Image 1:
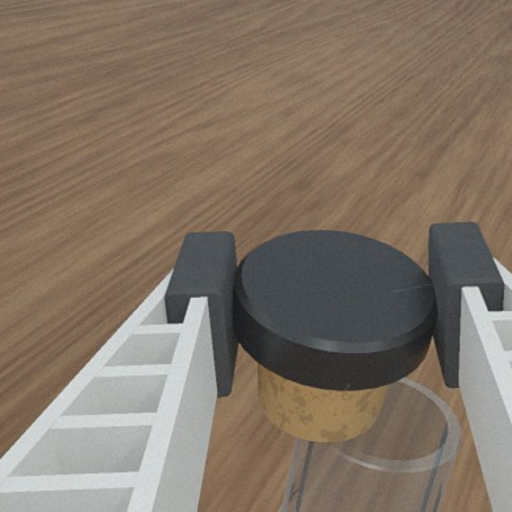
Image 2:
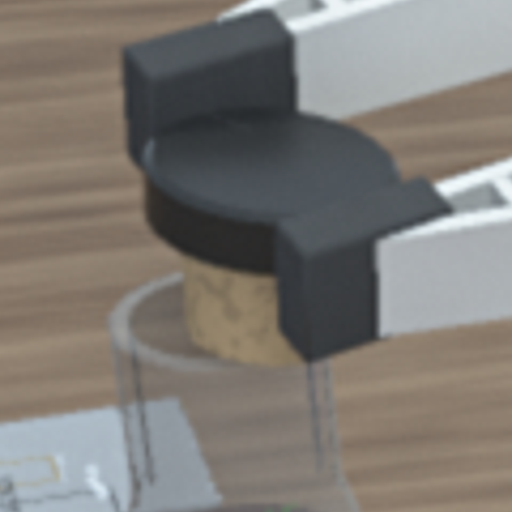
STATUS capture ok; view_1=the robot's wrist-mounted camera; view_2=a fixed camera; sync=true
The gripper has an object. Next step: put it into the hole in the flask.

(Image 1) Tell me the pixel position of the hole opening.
(382,415)
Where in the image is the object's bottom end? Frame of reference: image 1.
(319,397)
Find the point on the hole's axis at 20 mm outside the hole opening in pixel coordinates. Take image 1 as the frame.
(408,314)
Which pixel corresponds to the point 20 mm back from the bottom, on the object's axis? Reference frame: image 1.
(335,299)
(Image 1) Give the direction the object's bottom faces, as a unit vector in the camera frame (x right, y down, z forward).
[-0.13, 0.84, 0.53]
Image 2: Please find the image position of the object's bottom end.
(269,327)
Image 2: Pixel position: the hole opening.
(217,316)
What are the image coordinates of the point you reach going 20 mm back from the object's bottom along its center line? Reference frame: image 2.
(272,184)
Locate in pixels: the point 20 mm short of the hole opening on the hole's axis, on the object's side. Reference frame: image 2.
(200,175)
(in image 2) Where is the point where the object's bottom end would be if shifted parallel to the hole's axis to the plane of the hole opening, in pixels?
(271,348)
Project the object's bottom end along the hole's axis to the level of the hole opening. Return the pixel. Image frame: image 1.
(316,412)
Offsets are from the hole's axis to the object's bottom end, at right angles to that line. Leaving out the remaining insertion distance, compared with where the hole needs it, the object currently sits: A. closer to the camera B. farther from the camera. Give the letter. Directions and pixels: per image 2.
A
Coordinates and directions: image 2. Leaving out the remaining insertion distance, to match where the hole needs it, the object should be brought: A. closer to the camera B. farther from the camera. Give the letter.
B
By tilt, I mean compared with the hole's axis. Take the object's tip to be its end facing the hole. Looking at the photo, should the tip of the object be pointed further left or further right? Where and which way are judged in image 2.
It should be pointed further right.
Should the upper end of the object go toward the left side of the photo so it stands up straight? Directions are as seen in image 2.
Yes
